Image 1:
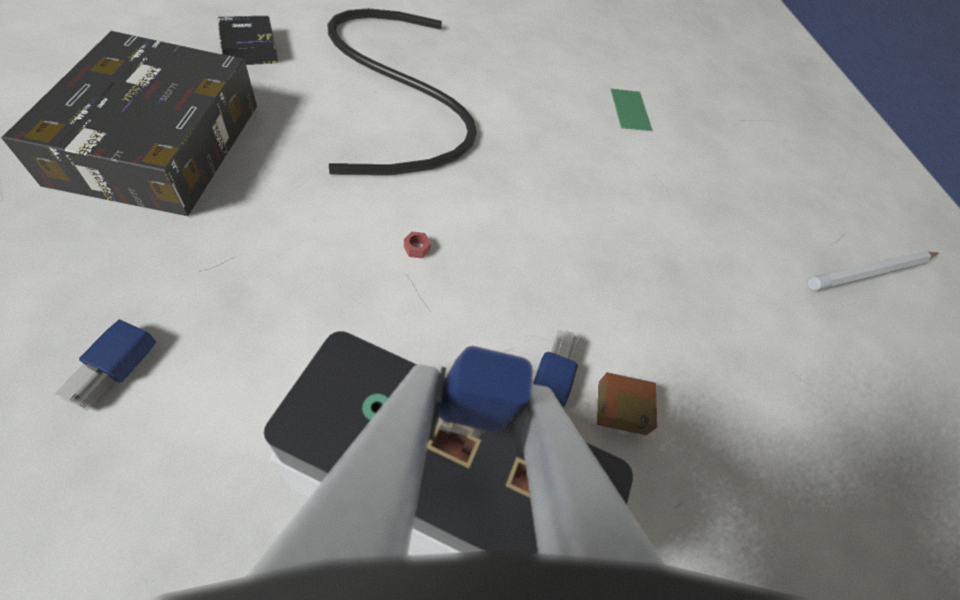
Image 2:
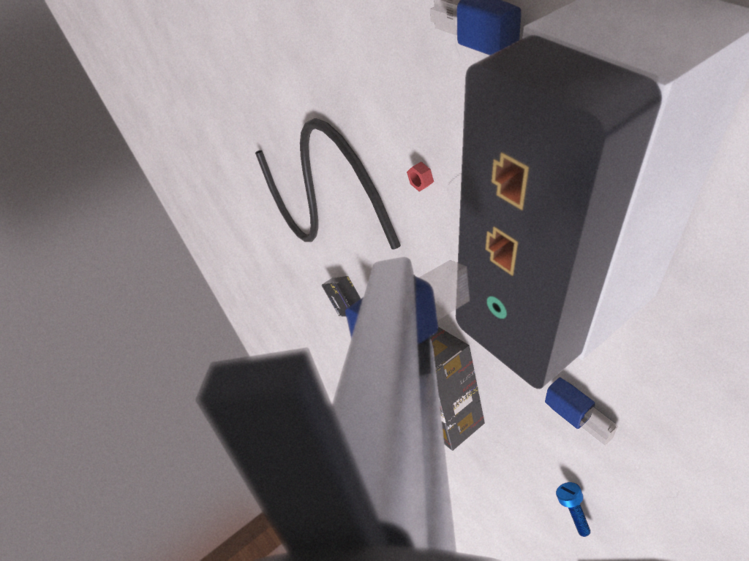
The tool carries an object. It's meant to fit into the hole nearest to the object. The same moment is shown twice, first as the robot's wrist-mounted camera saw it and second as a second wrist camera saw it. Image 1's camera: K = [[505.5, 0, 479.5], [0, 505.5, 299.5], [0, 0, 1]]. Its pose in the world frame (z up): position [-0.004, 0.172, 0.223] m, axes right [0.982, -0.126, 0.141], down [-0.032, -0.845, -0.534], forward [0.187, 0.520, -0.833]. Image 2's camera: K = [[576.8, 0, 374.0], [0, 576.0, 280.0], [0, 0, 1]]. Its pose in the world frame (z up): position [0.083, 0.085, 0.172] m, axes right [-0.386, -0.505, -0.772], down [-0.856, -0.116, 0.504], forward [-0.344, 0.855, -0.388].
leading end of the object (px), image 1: (459, 421)
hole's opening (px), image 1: (453, 443)
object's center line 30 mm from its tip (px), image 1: (488, 384)
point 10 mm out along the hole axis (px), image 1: (457, 433)
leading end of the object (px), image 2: (460, 279)
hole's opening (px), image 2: (503, 251)
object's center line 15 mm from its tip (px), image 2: (422, 302)
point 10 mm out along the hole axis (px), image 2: (480, 267)
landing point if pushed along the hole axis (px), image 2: (501, 251)
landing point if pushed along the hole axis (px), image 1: (453, 440)
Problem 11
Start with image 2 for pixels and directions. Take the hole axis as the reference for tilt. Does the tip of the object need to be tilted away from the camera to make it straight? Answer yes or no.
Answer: no
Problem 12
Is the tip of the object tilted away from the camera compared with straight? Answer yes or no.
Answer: yes
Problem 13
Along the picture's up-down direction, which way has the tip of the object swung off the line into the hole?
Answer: Downward
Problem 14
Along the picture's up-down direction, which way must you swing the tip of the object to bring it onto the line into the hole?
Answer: Upward
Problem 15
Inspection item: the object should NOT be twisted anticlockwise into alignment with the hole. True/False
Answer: True
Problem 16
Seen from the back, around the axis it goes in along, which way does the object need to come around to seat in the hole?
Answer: Clockwise
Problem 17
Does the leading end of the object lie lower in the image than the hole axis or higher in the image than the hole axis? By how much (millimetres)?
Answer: higher, 0.5 mm
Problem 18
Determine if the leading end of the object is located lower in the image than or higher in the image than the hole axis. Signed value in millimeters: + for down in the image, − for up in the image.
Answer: -0.5
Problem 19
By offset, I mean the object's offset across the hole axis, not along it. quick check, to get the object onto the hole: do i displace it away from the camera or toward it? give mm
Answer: toward the camera, 0.8 mm
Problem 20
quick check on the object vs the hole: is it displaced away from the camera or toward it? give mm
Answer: away from the camera, 0.8 mm
